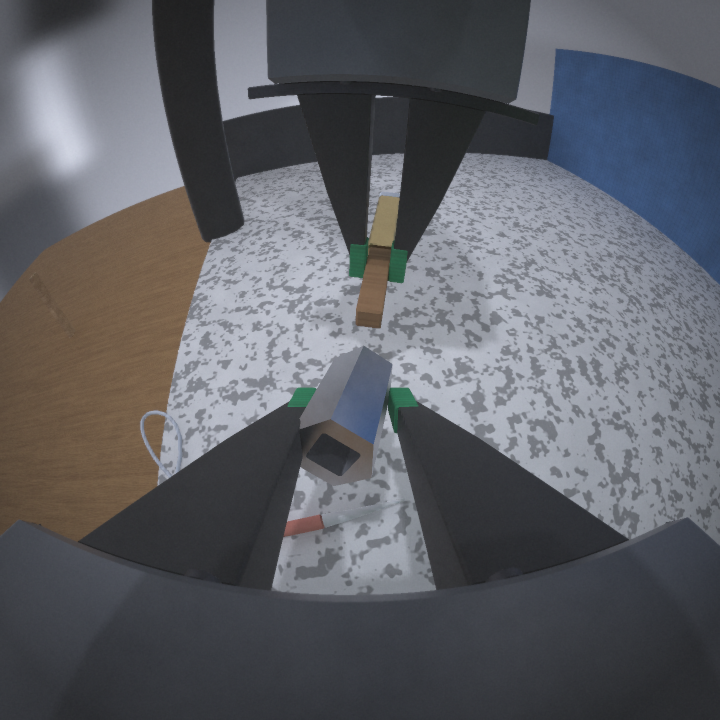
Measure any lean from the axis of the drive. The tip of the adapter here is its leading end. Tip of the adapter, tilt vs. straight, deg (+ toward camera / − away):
-28°

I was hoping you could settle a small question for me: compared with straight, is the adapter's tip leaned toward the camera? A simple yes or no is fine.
No

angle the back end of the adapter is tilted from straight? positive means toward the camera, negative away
+28°

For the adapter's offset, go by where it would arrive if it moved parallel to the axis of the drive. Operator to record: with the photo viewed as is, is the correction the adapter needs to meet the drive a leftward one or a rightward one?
Leftward

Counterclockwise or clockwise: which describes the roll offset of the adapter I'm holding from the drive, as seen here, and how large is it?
Clockwise, 24°.

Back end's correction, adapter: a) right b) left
a
